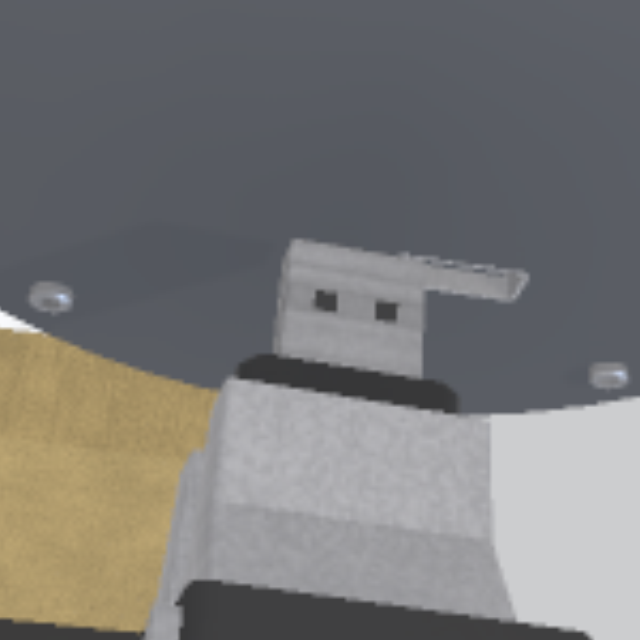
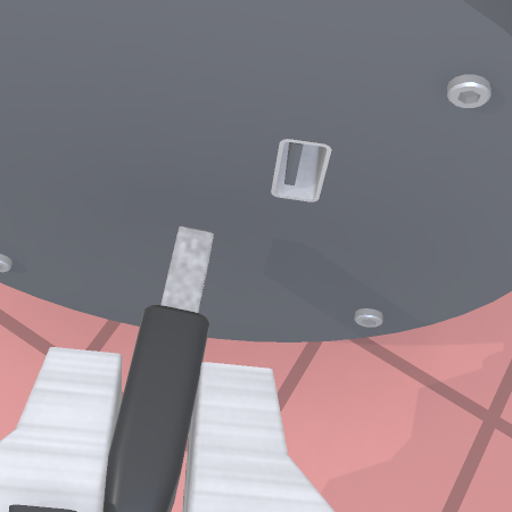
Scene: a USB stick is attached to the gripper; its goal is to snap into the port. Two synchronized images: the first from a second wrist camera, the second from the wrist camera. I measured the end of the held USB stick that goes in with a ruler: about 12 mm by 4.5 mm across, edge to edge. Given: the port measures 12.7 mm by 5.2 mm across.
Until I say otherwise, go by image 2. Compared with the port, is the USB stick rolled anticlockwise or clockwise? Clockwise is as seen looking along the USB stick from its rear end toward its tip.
clockwise
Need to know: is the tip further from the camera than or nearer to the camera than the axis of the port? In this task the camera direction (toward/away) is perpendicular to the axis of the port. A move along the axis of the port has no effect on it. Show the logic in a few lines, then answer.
Image 2: tip at [193, 249], port at [300, 171]
Image 1: tip at [354, 260], port at [456, 277]
Let g be the gap along the axis, d the offset away from image 2's camera, and s the offset to the right in image 2
s ≈ -12.0 mm
In image 2 it looks 11.6 mm out along the axis: 0.85 g + 0.53 d + 0.03 s = 11.6
In image 1 it looks -9.0 mm across the axis (right is positive): -0.97 d - 0.24 s = -9.0
Solving: g = 6.4 mm, d = 12.2 mm
So: further
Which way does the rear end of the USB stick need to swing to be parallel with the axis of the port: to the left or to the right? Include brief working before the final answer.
Tip at [193, 249]
30 mm back along its center line: [141, 488]
If it were straight, that would be at [151, 490]
The difference has a component of 10.5 px to the left
At about 8.94 px/mm, that's 10.5 / 8.94 = 1.2 mm
Its rear end leans asin(1.2 / 30) = 2° that way, so its tip points to the right
So: right
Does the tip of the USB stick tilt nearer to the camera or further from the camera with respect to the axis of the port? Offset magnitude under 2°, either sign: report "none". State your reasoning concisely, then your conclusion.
If it were straight, the USB stick would be seen about 64° from end-on
It's seen about 64° from end-on
Its rear end leans 64 - 64 = 0°
So: none
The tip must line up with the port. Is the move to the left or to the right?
right
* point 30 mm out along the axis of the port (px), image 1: [447, 594]
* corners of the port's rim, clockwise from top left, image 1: [399, 256], [525, 275], [510, 298], [387, 280]
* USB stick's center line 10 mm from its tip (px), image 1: [346, 365]
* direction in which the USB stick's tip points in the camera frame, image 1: [0.03, -0.75, 0.66]
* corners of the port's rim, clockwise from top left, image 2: [284, 140], [327, 147], [314, 200], [274, 194]
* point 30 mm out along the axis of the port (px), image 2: [274, 414]
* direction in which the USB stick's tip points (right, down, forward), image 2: [0.17, -0.79, 0.59]
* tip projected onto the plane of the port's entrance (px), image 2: [201, 206]
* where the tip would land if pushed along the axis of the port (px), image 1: [359, 197]
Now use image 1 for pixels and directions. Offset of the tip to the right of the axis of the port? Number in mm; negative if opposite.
-9.5
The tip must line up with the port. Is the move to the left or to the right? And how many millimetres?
9.5 mm right
